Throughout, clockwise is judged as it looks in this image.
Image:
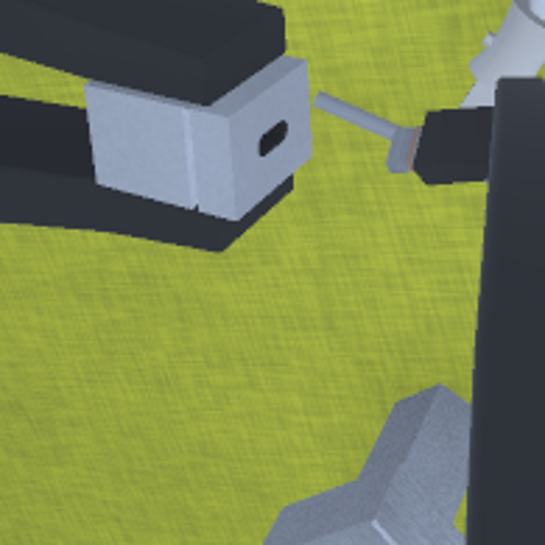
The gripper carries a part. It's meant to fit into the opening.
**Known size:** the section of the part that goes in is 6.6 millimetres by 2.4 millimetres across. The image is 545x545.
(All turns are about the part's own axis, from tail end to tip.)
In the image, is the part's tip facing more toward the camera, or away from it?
Away
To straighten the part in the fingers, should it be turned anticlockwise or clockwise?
Clockwise
